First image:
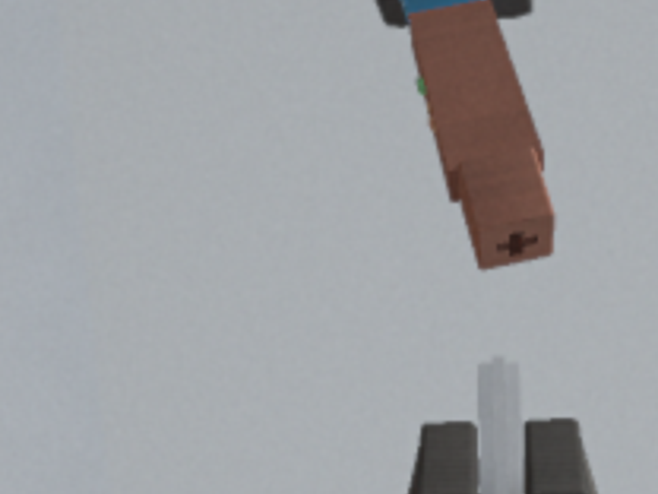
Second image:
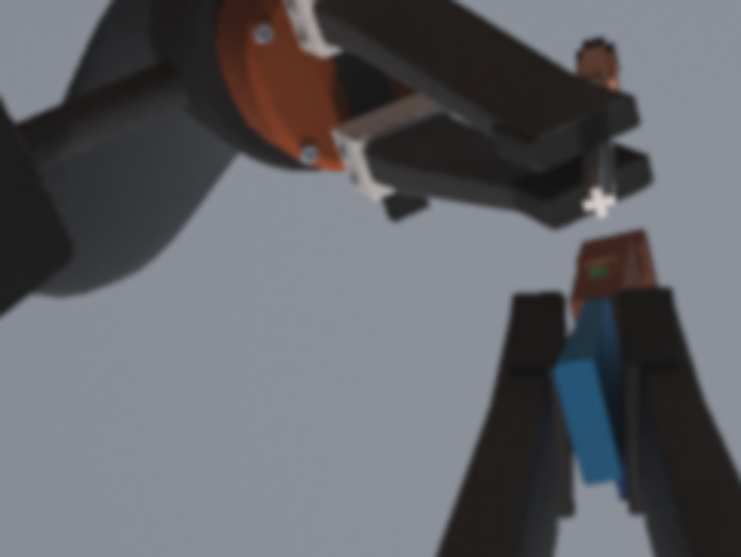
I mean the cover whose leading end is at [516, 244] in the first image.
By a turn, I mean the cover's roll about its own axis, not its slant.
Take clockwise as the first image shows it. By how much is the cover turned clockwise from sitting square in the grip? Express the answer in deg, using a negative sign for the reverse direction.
11
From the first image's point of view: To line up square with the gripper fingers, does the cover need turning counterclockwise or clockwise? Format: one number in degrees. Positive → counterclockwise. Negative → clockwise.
11
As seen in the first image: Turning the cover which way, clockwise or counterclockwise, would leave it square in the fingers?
Counterclockwise
